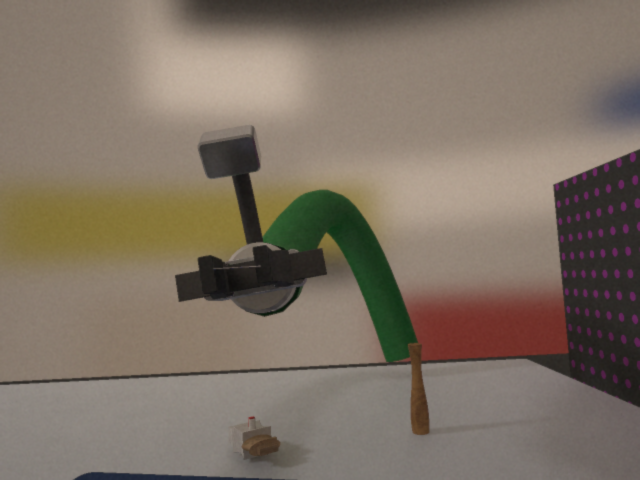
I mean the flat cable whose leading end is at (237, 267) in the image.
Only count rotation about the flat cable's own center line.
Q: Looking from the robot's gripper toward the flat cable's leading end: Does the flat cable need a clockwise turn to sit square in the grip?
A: yes

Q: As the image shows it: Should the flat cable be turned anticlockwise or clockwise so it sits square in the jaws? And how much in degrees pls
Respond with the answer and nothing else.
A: anticlockwise, 7 deg

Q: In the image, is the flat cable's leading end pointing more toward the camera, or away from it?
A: toward
